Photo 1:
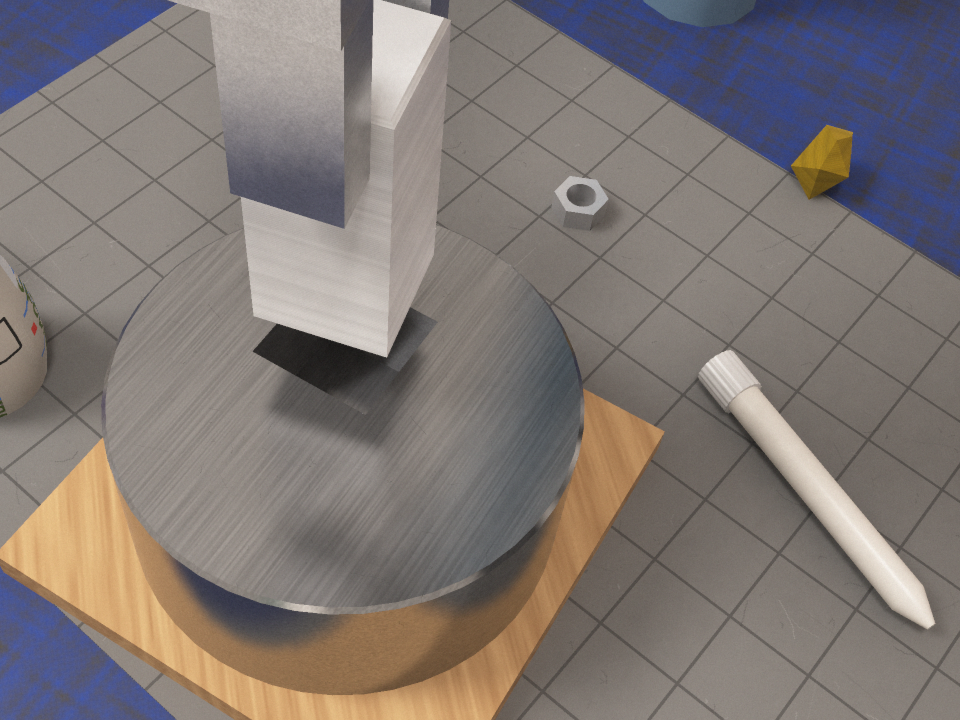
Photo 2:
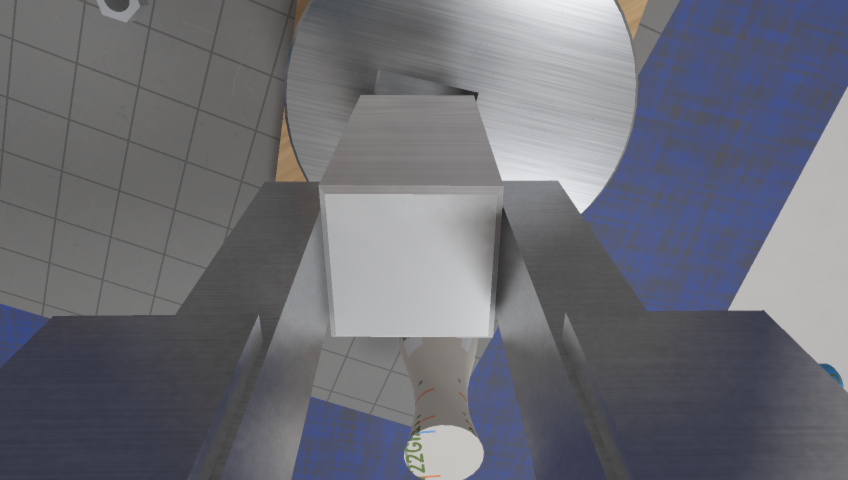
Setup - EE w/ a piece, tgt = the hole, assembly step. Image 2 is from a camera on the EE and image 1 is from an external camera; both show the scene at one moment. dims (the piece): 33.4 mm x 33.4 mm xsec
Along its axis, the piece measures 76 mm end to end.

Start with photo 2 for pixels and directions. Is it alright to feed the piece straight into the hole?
No. Turn the piece 12.6 deg clockwise, as seen from its tail end. Then slide it straight in.
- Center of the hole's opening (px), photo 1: (346, 336)
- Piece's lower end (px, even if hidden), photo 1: (345, 287)
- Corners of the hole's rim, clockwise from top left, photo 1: (329, 264), (438, 321), (365, 414), (252, 351)
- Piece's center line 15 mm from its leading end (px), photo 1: (345, 247)
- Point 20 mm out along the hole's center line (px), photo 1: (346, 288)
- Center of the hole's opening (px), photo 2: (417, 130)
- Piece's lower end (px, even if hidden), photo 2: (417, 148)
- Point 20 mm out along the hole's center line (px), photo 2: (417, 148)
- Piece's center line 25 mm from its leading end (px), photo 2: (416, 176)
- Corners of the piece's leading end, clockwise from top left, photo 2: (365, 98), (469, 98), (465, 195), (369, 194)
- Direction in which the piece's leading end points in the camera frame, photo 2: [0.00, -0.45, 0.89]
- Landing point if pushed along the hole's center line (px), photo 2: (417, 131)
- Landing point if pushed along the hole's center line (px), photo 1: (346, 336)
